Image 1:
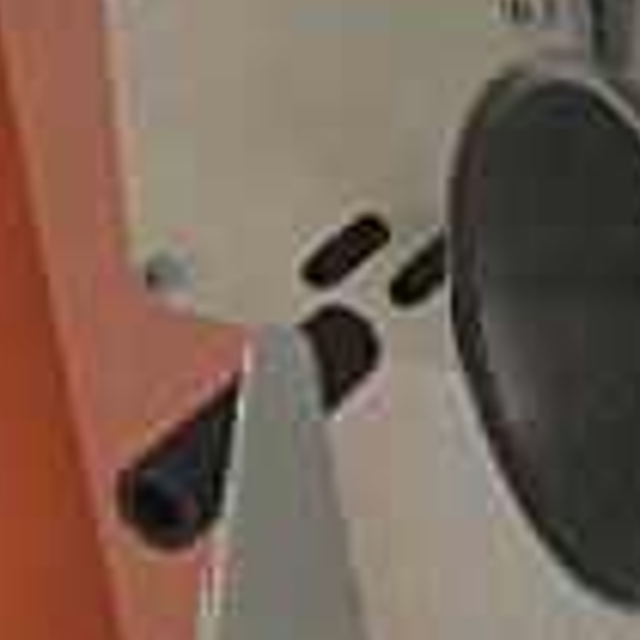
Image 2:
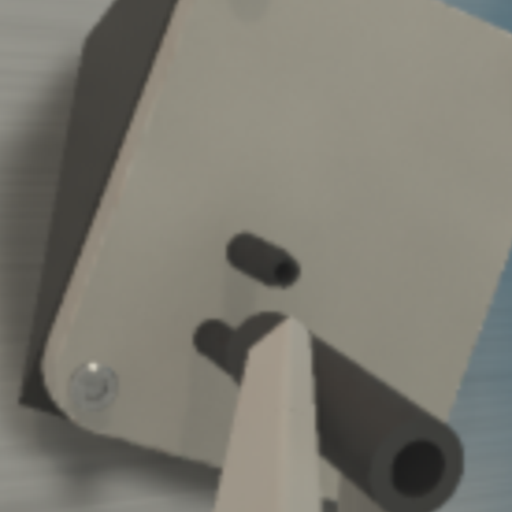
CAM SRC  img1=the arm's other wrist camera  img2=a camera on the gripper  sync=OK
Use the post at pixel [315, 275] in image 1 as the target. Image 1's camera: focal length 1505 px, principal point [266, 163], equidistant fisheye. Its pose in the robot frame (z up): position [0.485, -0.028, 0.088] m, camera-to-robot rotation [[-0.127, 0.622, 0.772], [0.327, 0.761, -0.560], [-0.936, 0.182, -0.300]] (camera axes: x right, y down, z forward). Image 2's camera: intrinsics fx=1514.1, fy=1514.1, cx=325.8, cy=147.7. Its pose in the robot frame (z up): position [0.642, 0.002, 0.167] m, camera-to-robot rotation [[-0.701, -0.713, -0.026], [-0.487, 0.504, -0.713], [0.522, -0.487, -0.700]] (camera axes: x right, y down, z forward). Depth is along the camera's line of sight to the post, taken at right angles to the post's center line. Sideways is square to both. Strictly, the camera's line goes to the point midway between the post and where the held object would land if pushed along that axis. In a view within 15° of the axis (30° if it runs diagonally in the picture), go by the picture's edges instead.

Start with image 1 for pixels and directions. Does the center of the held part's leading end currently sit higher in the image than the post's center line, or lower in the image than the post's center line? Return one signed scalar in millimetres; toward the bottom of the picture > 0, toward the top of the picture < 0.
8.0

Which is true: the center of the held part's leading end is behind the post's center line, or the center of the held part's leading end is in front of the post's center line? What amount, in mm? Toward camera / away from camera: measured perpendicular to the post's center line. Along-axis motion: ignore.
in front, 4.3 mm

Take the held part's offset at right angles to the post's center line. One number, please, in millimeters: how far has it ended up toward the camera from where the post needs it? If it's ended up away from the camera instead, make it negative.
+4.3 mm

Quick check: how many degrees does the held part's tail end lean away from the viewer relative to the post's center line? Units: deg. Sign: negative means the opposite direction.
-3

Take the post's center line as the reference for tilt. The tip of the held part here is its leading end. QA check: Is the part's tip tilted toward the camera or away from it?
The tip is tilted 3° away from the camera.
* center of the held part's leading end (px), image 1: [343, 342]
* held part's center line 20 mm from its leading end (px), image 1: [253, 422]
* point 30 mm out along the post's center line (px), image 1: [168, 389]
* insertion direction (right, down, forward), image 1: [0.53, -0.34, 0.78]
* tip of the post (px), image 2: [284, 272]
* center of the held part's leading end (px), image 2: [264, 351]
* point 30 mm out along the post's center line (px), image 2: [393, 327]
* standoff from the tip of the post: 8.8 mm
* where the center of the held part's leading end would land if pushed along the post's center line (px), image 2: [238, 334]
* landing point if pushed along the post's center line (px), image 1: [380, 309]
